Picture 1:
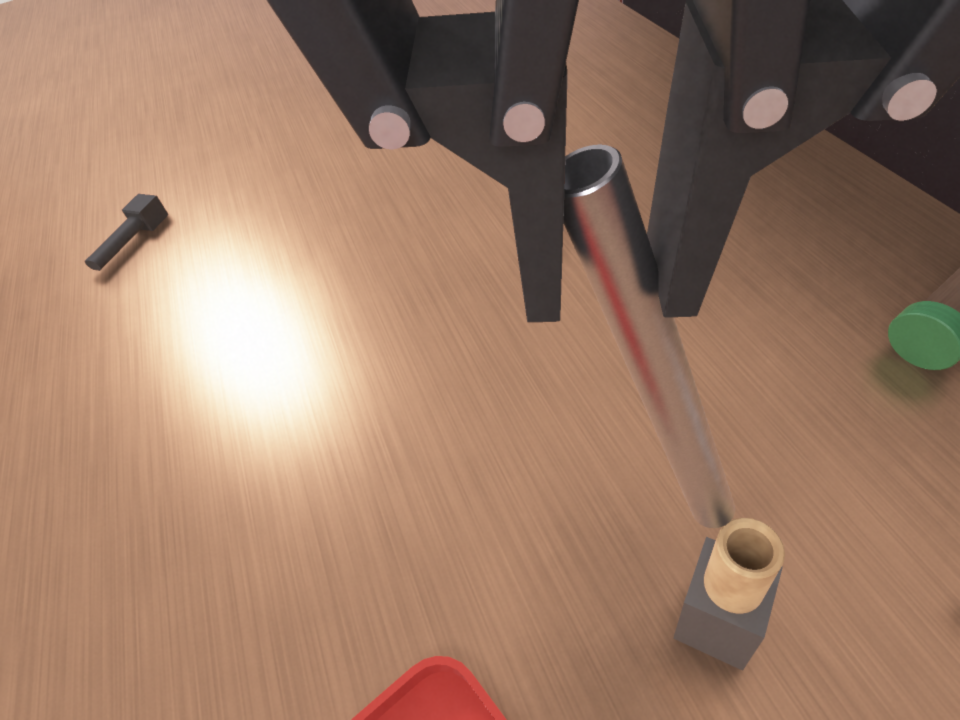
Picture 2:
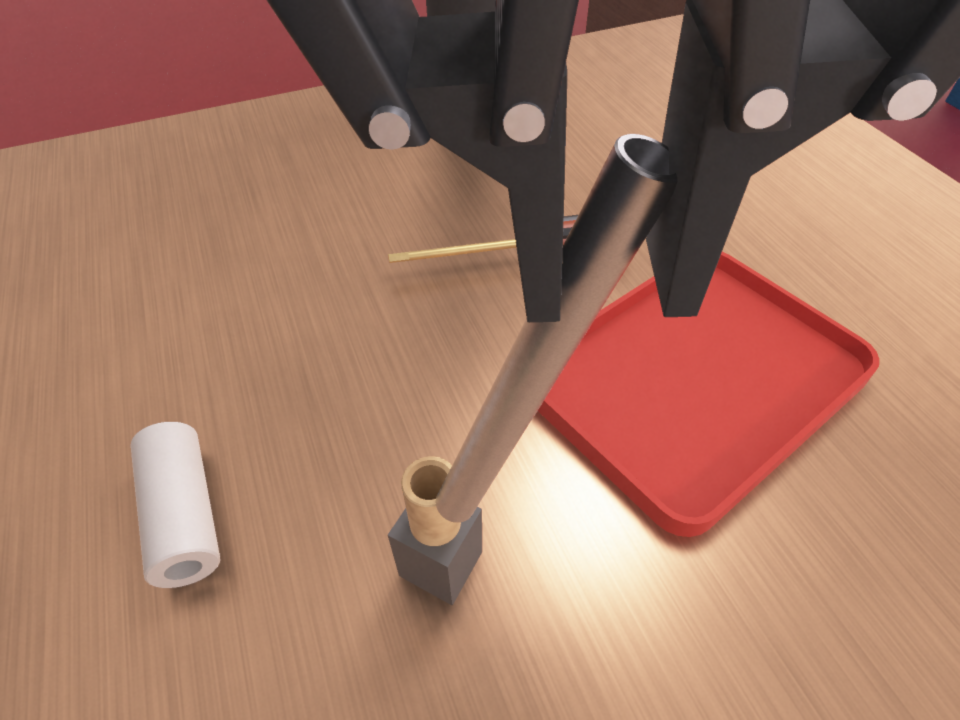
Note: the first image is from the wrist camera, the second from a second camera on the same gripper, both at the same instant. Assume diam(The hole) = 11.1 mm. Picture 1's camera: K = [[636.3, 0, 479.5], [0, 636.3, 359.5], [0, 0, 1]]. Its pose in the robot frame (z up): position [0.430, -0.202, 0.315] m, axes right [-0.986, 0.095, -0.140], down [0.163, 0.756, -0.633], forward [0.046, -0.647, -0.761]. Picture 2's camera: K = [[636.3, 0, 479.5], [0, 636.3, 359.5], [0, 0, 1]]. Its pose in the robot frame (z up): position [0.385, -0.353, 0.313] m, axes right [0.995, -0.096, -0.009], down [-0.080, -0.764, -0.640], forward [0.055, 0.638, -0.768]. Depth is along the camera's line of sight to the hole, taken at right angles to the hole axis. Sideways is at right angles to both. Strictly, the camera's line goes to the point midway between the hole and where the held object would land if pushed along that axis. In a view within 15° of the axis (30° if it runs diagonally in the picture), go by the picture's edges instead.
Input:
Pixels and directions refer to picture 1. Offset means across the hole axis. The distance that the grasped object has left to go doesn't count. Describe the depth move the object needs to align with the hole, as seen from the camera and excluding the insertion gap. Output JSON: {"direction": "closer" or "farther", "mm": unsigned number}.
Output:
{"direction": "closer", "mm": 4.0}
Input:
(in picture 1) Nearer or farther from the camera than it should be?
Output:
farther
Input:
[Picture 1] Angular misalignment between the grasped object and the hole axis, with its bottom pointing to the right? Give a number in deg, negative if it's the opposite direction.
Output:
14
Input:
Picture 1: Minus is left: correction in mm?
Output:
11.2 mm
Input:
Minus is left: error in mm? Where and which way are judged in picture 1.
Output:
-11.2 mm
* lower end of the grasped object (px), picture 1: (713, 508)
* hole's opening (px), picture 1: (750, 546)
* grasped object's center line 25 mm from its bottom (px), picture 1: (695, 462)
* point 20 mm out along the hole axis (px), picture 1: (766, 510)
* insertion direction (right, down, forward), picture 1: [0.14, 0.63, 0.76]
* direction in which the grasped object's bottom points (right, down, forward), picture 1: [0.42, 0.59, 0.69]
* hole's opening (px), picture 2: (429, 480)
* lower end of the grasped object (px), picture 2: (455, 503)
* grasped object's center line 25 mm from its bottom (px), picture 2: (481, 457)
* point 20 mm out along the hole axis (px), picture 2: (424, 441)
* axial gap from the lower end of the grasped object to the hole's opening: 3.7 mm
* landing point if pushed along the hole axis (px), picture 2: (455, 510)
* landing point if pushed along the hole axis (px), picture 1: (711, 514)
